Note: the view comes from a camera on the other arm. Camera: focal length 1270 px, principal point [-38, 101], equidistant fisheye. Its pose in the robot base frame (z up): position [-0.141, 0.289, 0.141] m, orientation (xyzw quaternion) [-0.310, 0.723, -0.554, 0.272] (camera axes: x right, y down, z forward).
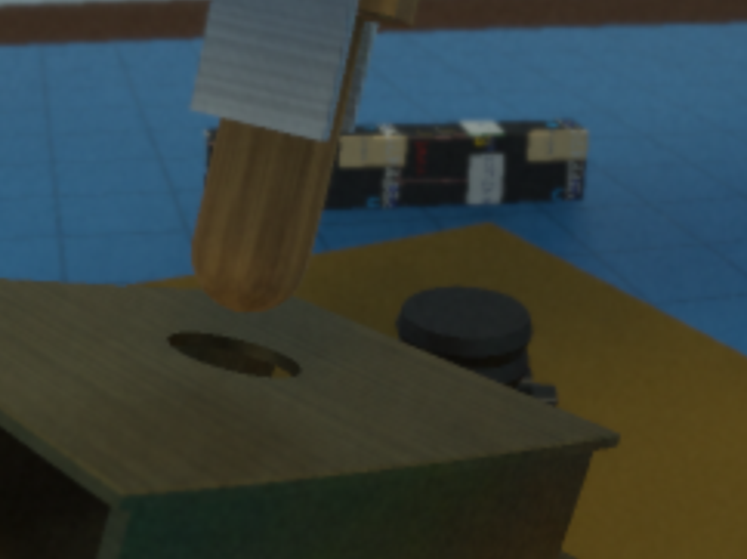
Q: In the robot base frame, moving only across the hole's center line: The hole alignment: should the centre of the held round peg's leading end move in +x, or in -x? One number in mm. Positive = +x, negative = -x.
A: 3

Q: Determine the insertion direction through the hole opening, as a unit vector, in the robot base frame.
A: [0.06, 0.28, -0.96]

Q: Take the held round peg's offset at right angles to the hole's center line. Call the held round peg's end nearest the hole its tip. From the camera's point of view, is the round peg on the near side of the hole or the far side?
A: The near side.

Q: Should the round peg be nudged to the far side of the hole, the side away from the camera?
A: Yes
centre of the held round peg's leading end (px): [236, 309]
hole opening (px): [234, 354]
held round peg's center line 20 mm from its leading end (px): [270, 166]
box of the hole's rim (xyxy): [167, 332, 301, 377]
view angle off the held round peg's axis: 78 deg
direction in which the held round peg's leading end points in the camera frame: [-0.20, 0.98, 0.09]
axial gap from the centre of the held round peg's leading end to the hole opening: 8 mm
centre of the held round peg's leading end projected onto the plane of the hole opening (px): [222, 365]
